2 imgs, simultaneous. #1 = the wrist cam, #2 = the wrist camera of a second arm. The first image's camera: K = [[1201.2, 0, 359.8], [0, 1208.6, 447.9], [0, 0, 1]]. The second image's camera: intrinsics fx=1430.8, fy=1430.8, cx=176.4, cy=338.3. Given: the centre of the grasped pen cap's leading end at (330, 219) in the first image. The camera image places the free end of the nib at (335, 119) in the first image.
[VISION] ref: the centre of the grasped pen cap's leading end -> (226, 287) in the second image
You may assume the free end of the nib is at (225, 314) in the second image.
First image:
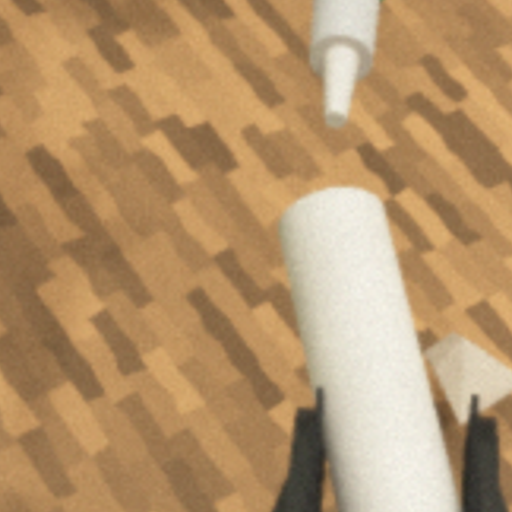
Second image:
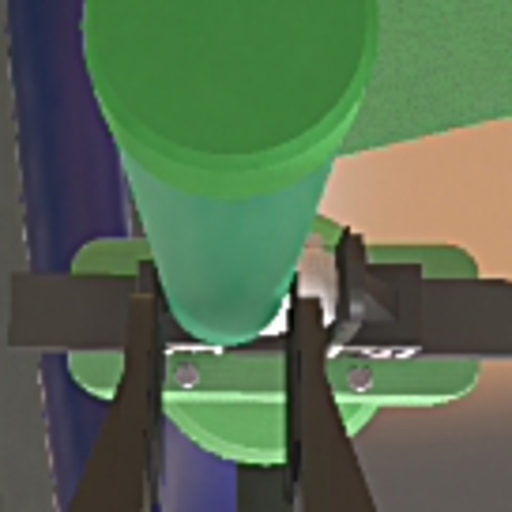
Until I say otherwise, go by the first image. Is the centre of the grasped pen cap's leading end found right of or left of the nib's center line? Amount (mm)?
0.5 mm right

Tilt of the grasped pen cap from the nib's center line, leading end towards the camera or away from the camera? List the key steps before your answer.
If it were straight, the grasped pen cap would be seen about 49° from end-on
It's seen about 56° from end-on
Its tail end leans 56 - 49 = 7° away from the camera, so its leading end points towards the camera
=> towards

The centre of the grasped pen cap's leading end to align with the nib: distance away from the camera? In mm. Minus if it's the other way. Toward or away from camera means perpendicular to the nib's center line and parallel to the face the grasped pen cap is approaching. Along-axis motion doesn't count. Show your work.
Leading end at (330, 219), nib at (335, 119)
Gap along the axis ≈ 12.4 mm
Pushed straight on, it lands at (336, 148)
Its miss has a component of 27.9 px away from the camera
Scale that way ≈ 5.64 px/mm
Offset = 27.9 / 5.64 = 4.9 mm
=> -4.9

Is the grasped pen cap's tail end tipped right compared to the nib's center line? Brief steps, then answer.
Leading end at (330, 219)
30 mm back along its center line: (380, 430)
If it were straight, that would be at (312, 419)
The difference has a component of 68.7 px right
At about 8.61 px/mm, that's 68.7 / 8.61 = 8.0 mm
Its tail end leans asin(8.0 / 30) = 15° that way, so its leading end points left
=> yes

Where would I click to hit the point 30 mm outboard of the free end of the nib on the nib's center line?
(318, 306)

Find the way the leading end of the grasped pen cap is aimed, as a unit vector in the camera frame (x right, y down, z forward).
[-0.20, -0.90, 0.39]

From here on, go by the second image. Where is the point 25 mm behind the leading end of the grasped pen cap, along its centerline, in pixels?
(268, 287)

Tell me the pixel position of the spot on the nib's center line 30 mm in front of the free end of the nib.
(225, 336)

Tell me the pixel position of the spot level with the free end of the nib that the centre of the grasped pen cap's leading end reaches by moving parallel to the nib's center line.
(226, 274)

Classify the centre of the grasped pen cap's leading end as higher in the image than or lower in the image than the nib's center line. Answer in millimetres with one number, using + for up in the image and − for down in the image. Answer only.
5.0
